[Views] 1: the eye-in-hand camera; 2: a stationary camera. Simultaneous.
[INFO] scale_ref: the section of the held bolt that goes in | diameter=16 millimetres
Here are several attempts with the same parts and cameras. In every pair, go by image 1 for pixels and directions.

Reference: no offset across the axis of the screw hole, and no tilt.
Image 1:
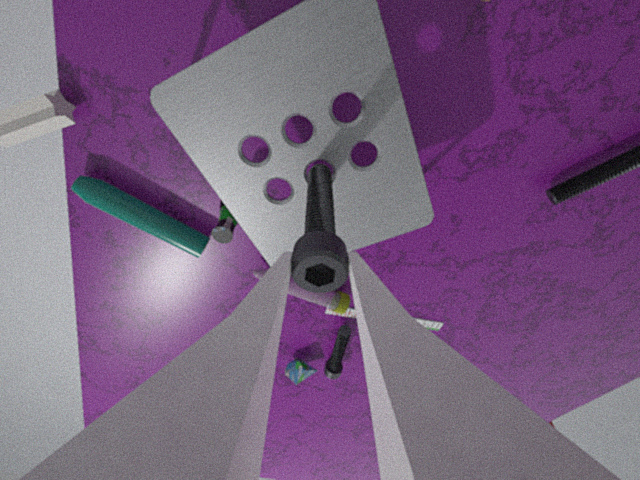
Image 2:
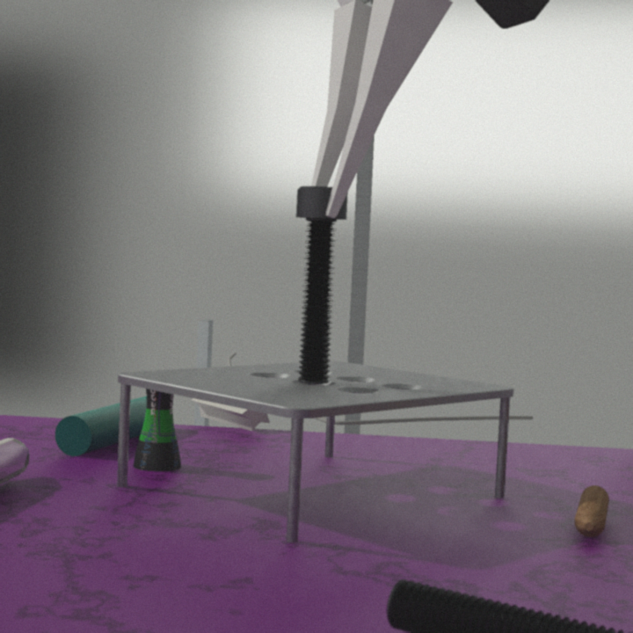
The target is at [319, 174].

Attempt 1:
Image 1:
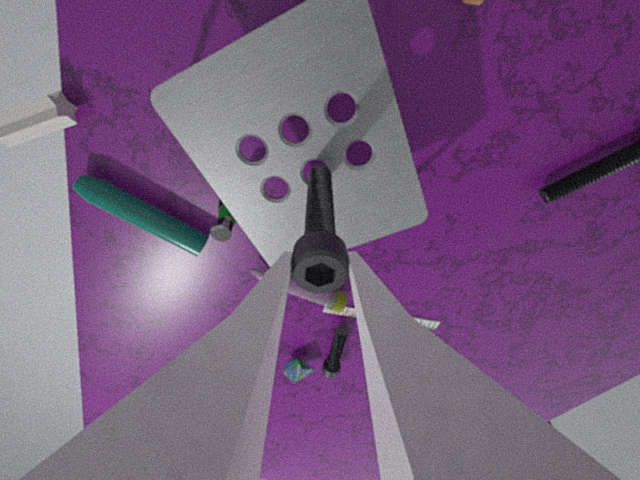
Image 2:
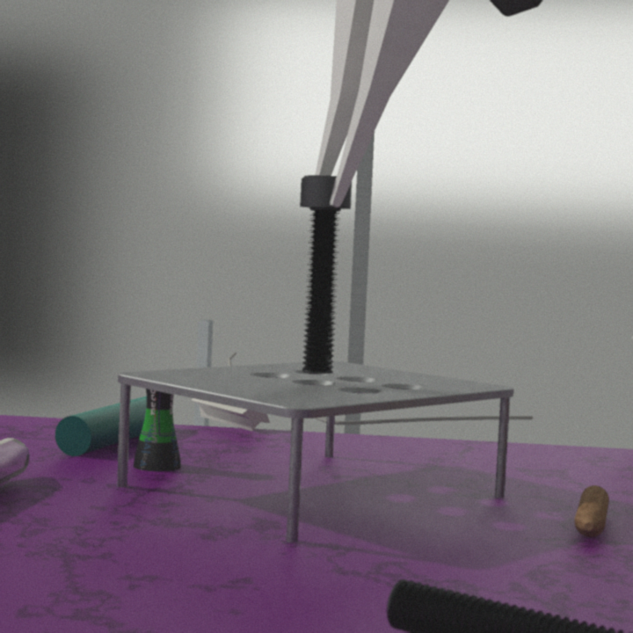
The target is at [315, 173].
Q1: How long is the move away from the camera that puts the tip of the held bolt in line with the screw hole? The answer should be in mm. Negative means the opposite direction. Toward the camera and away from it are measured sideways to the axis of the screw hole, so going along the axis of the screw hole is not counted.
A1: +1
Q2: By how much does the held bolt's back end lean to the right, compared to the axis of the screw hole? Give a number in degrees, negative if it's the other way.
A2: 0
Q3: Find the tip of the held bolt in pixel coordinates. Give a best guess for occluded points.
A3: [319, 175]

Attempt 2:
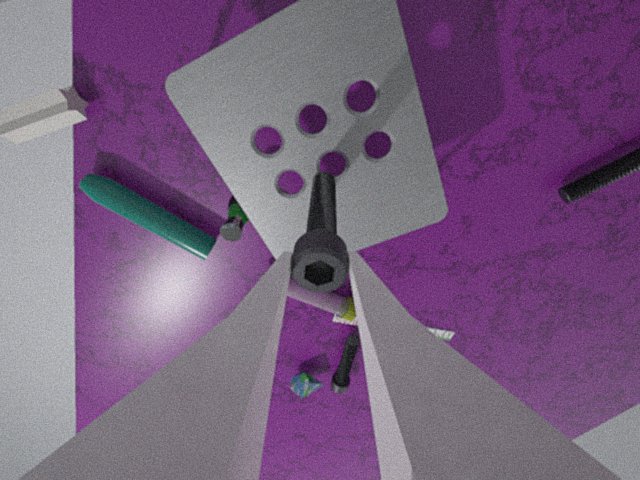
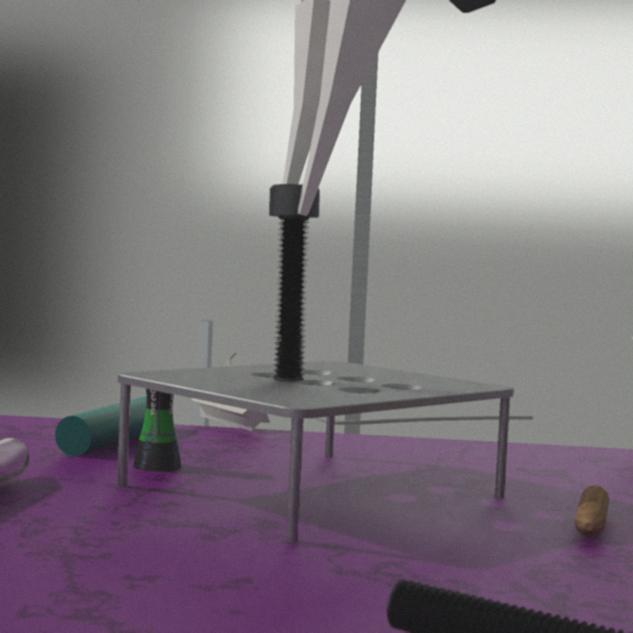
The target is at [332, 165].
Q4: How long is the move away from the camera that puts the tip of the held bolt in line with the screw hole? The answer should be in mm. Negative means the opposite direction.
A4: -11
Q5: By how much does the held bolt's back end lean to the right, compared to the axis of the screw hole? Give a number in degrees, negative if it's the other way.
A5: -2
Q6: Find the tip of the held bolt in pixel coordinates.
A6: [324, 182]
